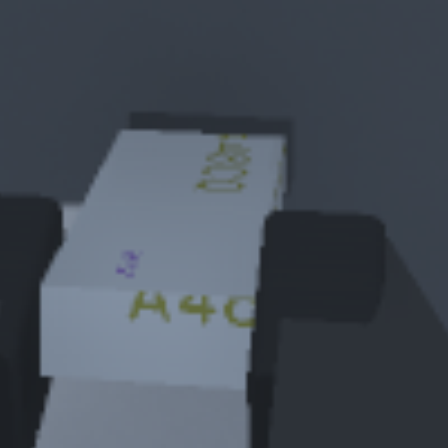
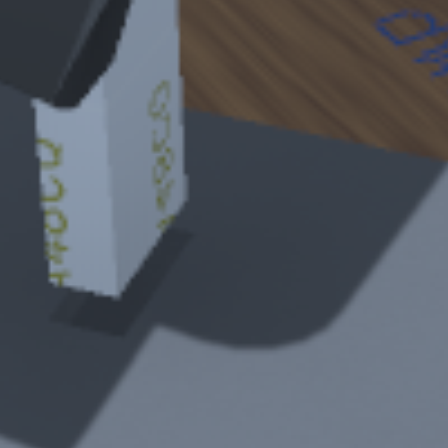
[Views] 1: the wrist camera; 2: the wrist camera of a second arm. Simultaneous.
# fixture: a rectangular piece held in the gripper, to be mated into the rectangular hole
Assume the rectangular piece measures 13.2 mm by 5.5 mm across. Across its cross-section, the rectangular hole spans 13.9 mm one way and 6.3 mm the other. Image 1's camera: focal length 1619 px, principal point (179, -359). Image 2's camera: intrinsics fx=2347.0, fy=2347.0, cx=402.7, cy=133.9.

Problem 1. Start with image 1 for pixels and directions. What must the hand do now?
It's lined up and straight, so guide it straight in.
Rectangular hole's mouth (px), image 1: (208, 153)
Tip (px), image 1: (201, 167)
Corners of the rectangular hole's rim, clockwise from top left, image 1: (125, 111), (293, 119), (292, 195), (124, 186)
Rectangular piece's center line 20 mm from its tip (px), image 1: (170, 263)
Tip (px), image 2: (119, 240)
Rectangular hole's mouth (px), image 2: (122, 275)
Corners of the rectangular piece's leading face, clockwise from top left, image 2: (121, 185), (185, 199), (117, 297), (50, 282)
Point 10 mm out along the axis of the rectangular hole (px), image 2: (115, 171)
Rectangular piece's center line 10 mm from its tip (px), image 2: (112, 133)
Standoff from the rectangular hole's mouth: 3.6 mm
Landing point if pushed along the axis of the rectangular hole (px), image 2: (122, 276)
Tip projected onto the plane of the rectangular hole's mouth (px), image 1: (206, 153)
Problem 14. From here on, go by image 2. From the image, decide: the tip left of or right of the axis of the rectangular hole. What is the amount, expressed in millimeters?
0.1 mm left
